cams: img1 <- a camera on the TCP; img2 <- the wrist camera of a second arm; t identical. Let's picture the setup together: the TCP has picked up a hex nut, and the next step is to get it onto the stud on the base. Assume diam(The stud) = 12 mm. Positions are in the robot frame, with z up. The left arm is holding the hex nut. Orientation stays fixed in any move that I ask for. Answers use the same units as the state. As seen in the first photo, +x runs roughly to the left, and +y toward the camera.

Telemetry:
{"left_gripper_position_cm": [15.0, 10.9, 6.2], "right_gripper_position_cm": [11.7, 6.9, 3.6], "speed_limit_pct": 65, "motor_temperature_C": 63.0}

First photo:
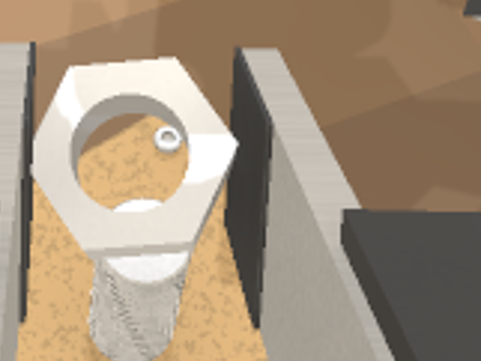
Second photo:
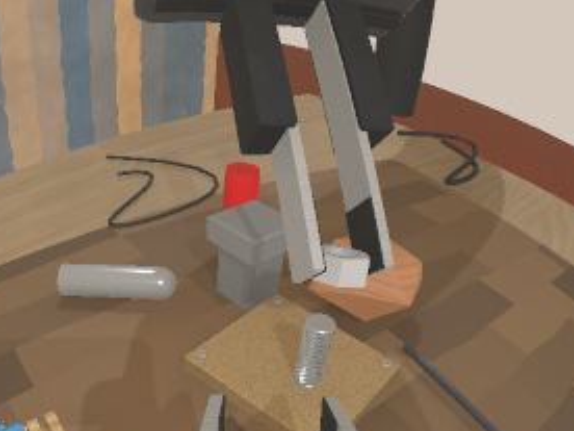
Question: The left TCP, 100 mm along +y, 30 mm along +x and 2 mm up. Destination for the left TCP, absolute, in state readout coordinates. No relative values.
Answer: [18.0, 20.9, 6.4]
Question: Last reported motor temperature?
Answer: 63.0 C
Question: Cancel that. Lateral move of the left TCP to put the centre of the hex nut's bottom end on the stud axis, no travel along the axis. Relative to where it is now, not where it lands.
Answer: [-0.2, 0.0, 0.0]
